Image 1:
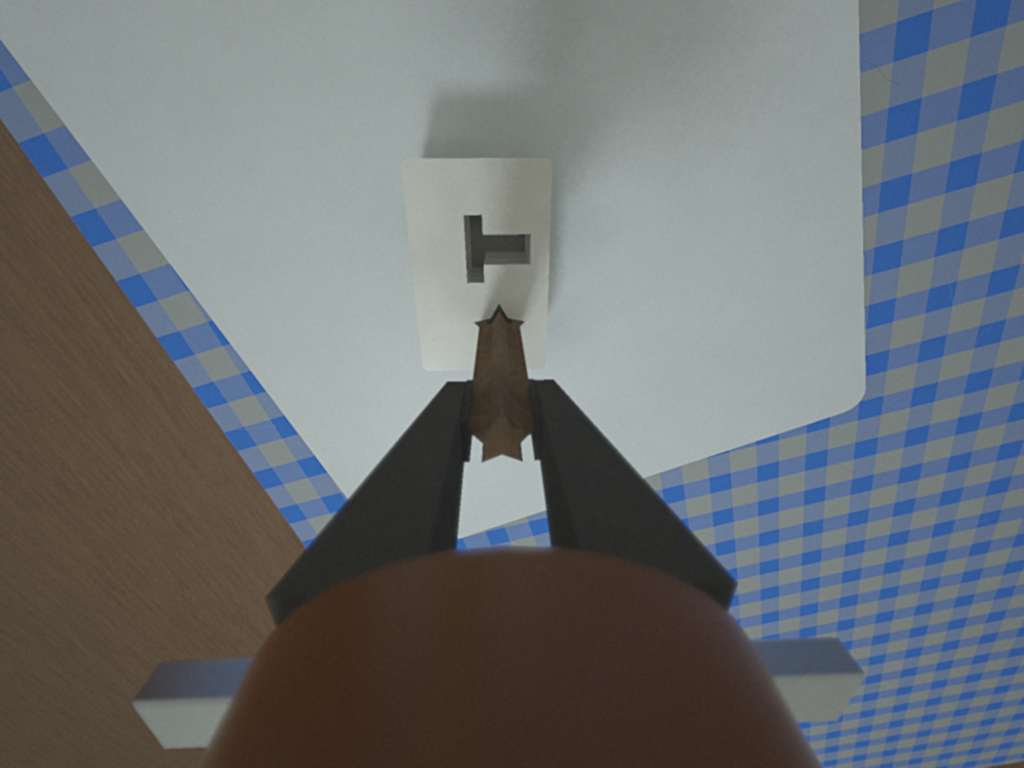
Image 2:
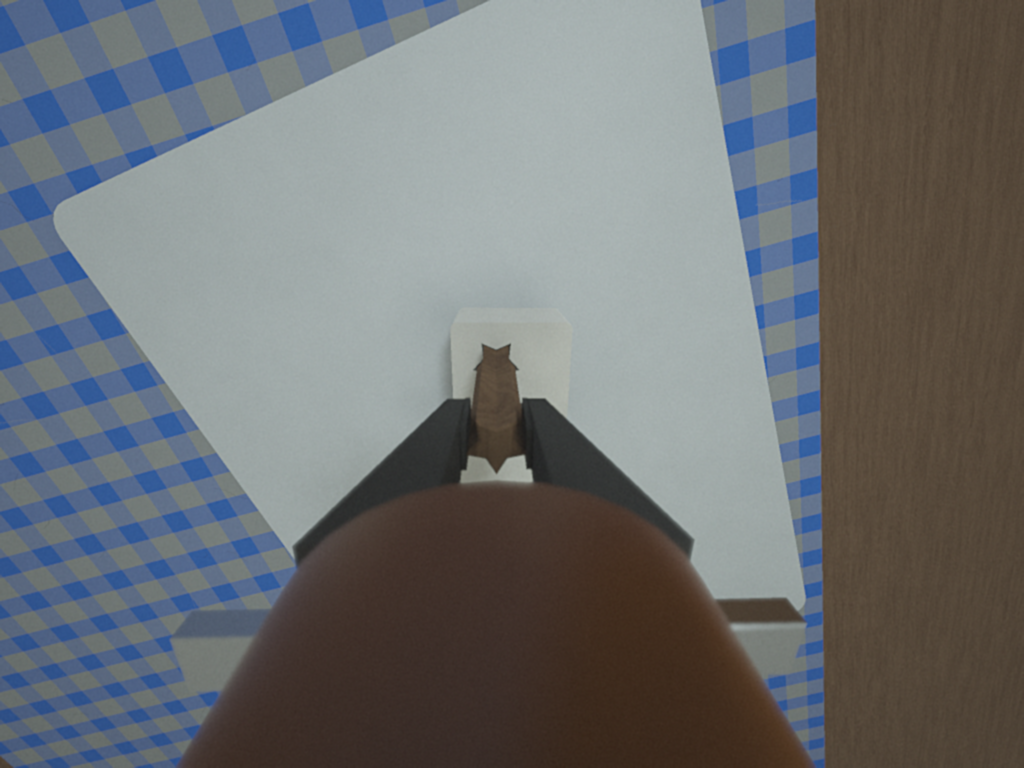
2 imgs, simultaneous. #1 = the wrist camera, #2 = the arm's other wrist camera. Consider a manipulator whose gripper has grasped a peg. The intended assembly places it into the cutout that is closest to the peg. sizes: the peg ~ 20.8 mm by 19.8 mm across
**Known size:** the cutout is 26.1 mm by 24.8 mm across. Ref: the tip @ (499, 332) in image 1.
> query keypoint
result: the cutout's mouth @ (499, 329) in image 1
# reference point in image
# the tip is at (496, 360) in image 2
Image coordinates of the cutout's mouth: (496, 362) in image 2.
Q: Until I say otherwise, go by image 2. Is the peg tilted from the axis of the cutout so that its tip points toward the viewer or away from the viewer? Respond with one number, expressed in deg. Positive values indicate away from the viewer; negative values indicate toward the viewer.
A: 0
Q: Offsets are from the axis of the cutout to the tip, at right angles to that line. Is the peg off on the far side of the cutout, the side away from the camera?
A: No
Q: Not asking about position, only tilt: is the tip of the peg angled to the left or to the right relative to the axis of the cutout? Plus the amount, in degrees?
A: 0 degrees
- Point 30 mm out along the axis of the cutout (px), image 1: (499, 350)
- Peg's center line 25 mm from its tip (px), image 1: (500, 349)
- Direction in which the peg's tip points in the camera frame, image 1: [-0.03, -0.44, 0.90]
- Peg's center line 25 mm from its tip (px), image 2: (496, 374)
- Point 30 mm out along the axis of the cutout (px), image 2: (496, 380)
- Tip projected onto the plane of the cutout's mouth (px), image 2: (496, 360)
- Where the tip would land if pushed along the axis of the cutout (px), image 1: (499, 332)
